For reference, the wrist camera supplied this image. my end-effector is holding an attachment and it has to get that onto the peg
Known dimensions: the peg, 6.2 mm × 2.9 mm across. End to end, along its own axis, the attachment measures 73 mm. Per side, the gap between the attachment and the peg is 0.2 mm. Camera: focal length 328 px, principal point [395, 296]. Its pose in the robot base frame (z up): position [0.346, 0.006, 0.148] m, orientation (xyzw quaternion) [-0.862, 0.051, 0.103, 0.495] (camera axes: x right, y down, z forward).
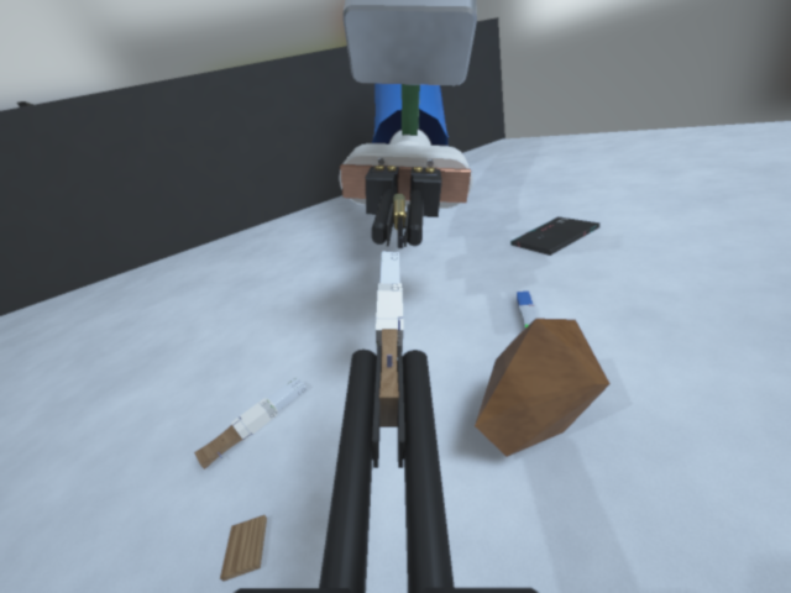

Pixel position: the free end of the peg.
[400, 243]
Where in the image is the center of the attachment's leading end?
[390, 262]
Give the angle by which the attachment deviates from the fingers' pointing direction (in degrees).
3°
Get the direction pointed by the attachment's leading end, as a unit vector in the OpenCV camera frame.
[-0.01, -0.62, 0.79]
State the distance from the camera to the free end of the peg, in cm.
15.1 cm
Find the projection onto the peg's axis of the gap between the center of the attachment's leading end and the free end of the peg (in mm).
11 mm
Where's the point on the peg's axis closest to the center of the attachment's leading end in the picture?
[401, 255]
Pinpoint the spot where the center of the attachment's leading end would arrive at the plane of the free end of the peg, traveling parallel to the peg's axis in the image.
[390, 250]
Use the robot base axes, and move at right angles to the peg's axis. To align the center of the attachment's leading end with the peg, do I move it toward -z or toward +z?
+z
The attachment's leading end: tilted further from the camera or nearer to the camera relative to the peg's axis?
nearer
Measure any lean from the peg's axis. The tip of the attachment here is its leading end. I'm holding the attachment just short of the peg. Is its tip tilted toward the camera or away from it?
Toward the camera.
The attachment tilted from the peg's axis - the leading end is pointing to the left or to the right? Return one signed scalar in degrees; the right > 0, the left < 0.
0
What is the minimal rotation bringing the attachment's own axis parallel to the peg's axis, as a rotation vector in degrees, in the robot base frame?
[-3, 0, 0]
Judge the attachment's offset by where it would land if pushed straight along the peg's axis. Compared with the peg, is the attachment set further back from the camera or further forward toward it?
Further back
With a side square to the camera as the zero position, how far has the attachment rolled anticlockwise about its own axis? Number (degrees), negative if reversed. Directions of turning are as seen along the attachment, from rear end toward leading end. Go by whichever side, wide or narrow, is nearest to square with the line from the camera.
0
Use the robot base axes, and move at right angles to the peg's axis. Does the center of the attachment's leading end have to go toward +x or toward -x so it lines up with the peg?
+x
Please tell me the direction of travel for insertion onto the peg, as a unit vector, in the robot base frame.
[0.00, 1.00, 0.09]
